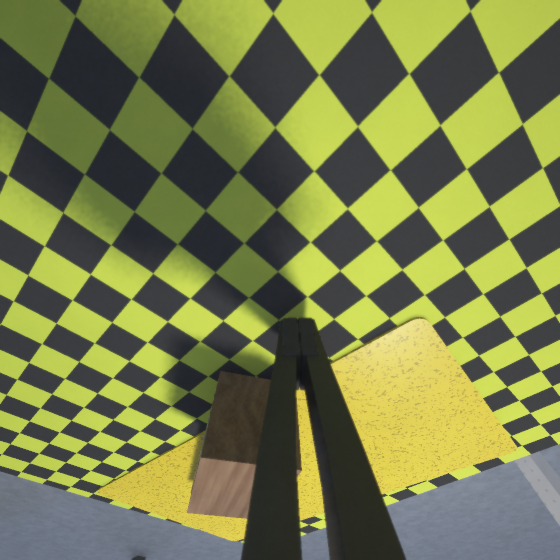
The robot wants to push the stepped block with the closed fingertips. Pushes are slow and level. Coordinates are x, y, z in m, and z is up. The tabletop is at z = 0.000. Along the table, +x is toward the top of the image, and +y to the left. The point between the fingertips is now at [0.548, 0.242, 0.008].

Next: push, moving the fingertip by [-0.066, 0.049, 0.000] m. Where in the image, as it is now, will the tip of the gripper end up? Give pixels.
[224, 405]

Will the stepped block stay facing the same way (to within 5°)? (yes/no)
no
